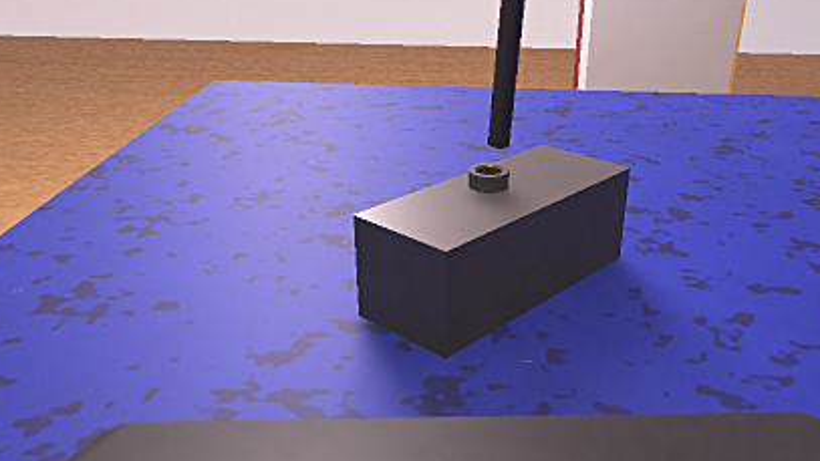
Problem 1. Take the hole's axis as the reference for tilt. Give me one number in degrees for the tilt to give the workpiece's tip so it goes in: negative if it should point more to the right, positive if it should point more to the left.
-3°

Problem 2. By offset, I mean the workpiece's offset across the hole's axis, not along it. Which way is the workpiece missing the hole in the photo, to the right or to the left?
It's missing it to the right.

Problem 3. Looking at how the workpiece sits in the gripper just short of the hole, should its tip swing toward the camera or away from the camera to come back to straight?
Its tip should swing 6° toward the camera.

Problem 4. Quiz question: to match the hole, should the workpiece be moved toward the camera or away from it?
Toward it

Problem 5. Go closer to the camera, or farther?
Closer.
